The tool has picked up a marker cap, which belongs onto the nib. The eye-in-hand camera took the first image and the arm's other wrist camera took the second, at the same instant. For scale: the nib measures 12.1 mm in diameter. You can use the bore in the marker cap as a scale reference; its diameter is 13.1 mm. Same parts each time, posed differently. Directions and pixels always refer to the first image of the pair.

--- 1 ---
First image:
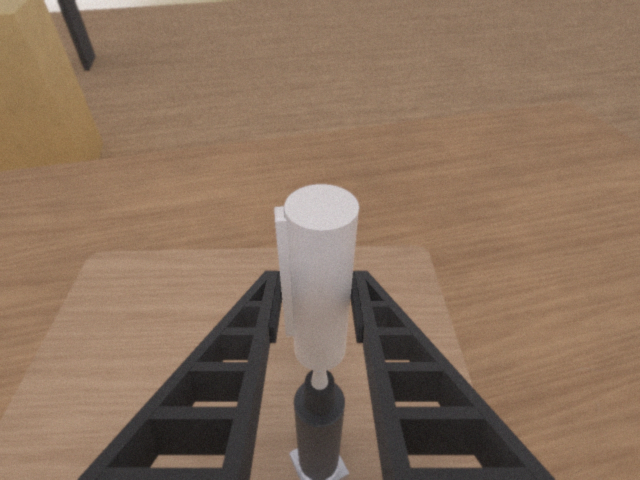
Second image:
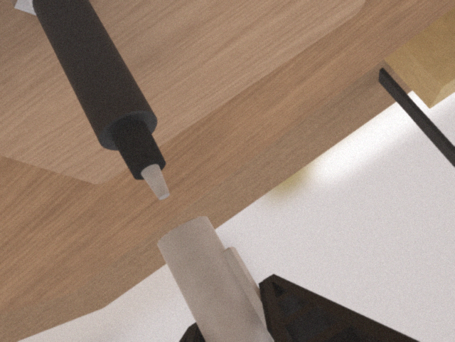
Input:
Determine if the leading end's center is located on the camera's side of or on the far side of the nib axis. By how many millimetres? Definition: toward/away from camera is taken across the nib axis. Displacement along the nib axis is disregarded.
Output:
0.0 mm

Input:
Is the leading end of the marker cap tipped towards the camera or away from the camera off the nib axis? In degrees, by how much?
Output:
0 degrees

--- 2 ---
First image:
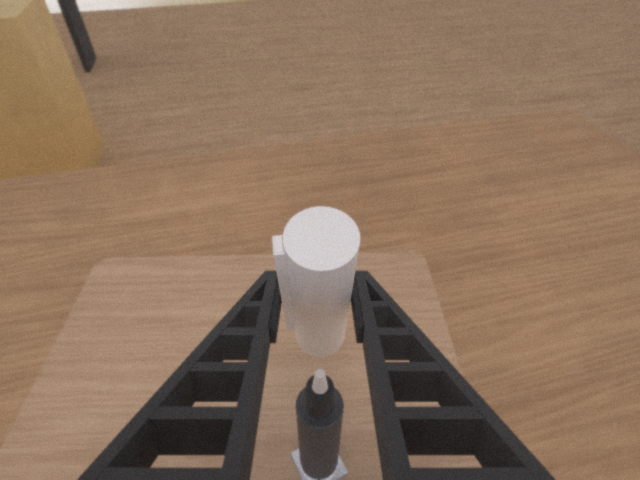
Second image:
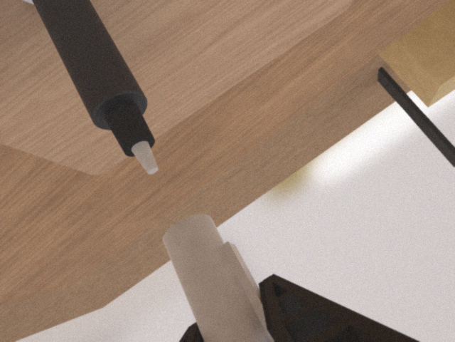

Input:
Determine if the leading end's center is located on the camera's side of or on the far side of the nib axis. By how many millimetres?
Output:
2.9 mm to the far side

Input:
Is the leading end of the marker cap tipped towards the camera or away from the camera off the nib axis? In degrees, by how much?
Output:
14 degrees away

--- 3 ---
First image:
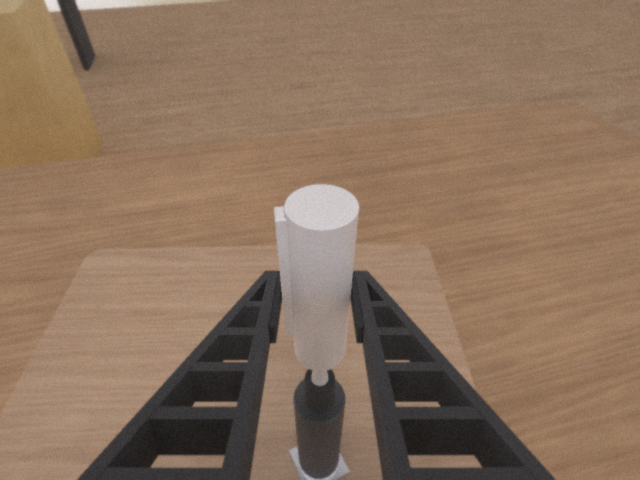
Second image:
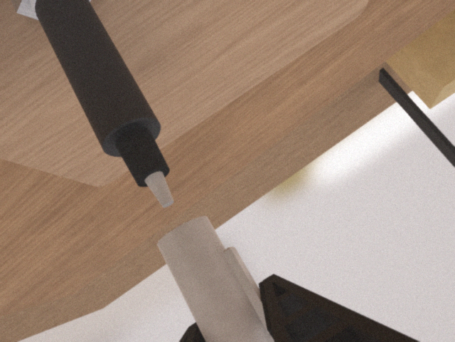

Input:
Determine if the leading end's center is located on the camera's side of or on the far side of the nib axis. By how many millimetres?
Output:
0.0 mm

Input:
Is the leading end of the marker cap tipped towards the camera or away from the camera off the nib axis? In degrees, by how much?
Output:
0 degrees

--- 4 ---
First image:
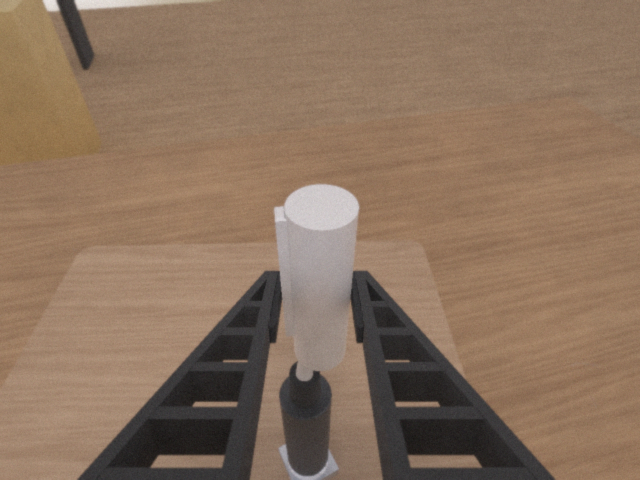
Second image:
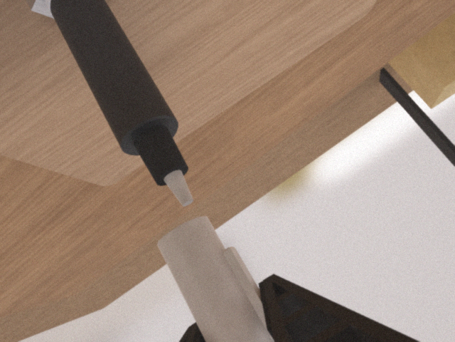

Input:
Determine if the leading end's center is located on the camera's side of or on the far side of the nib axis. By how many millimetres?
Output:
0.3 mm to the camera's side

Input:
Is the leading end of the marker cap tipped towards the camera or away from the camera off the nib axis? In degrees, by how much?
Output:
0 degrees
